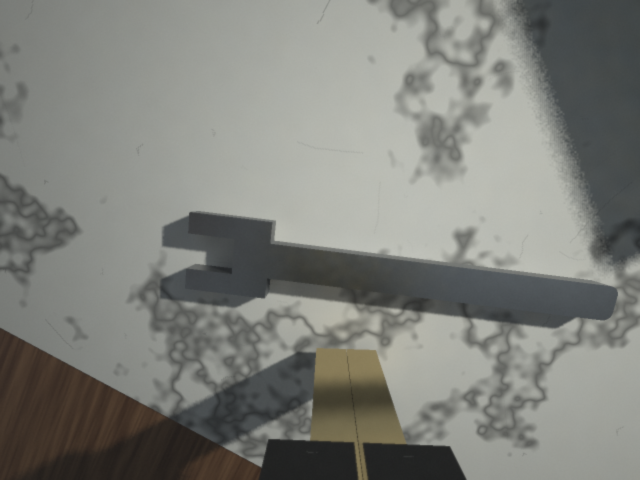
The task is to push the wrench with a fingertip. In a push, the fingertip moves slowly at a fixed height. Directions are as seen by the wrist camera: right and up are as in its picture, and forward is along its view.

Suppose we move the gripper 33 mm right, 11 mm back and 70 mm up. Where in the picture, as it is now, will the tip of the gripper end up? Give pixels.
(430, 197)

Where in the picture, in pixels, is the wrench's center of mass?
(378, 272)

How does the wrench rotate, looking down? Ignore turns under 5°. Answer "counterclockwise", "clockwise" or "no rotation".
counterclockwise
